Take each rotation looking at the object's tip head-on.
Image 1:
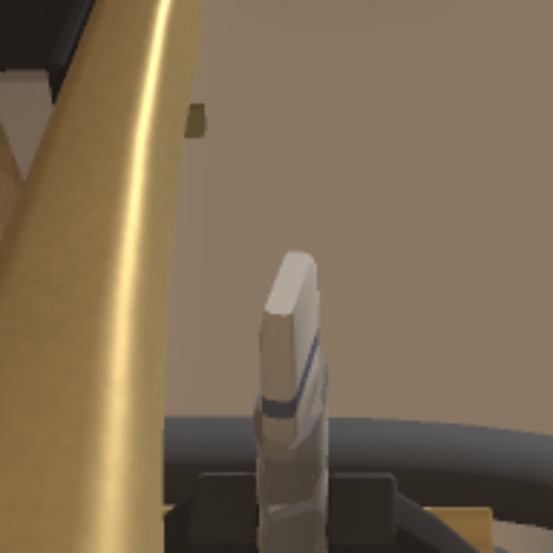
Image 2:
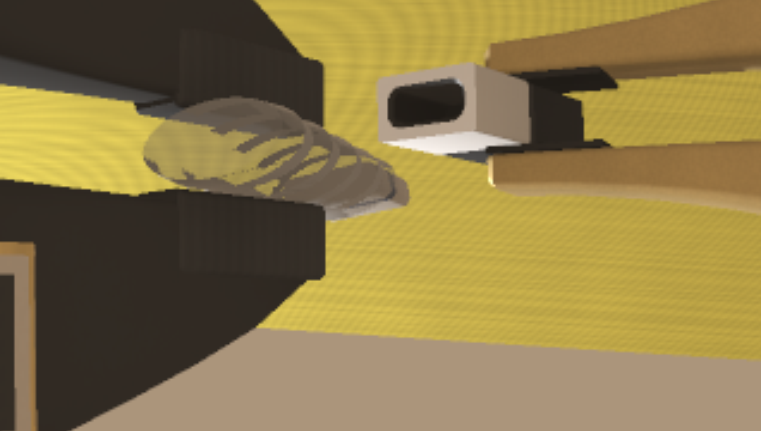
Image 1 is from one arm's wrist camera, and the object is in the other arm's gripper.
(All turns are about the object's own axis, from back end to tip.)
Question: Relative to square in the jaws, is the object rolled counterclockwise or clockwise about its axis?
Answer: Clockwise
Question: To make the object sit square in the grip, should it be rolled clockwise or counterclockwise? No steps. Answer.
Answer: Counterclockwise
